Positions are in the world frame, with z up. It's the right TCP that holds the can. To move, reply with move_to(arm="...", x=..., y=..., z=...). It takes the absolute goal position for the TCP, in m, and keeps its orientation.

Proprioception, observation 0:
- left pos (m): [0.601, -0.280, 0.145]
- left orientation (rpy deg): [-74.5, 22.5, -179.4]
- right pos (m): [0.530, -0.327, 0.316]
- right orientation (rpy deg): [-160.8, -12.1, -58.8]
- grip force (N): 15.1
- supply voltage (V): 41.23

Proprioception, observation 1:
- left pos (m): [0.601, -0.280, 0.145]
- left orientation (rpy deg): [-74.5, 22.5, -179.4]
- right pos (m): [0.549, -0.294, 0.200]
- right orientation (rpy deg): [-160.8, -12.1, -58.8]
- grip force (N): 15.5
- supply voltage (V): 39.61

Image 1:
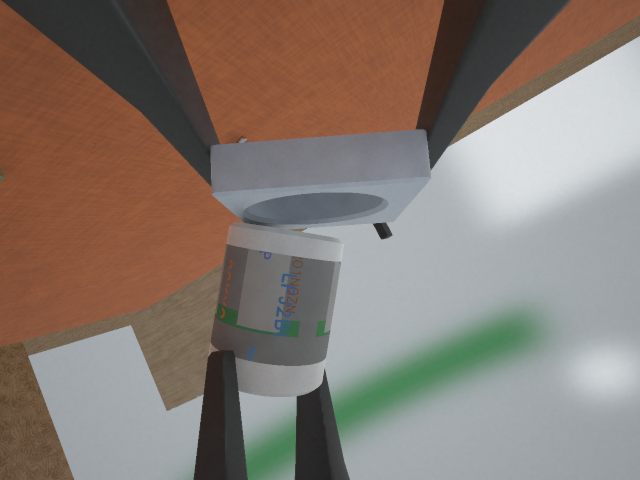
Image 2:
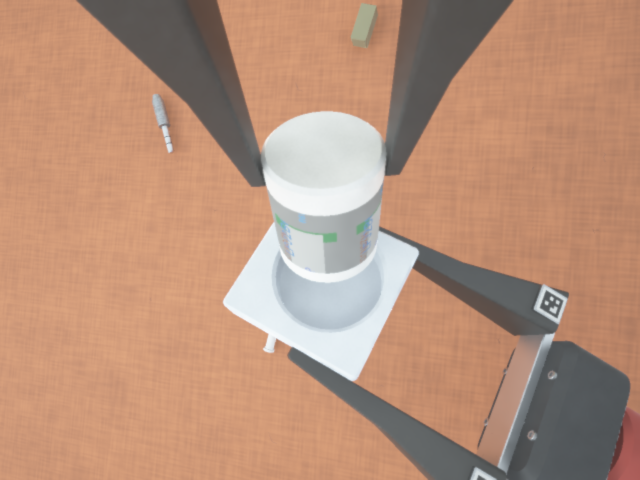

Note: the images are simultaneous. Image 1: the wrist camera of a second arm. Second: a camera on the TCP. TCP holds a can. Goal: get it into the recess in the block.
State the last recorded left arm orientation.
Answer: [-74.5, 22.5, -179.4]
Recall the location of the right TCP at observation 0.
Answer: [0.530, -0.327, 0.316]
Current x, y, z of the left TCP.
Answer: [0.601, -0.280, 0.145]
